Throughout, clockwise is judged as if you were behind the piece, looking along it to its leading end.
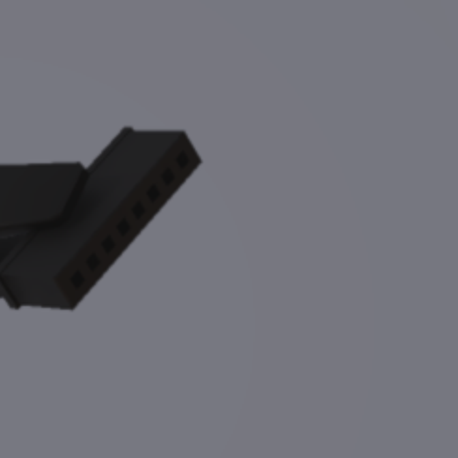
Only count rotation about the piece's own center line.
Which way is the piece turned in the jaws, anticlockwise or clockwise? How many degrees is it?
anticlockwise, 11°
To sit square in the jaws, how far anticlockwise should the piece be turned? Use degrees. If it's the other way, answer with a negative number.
-11
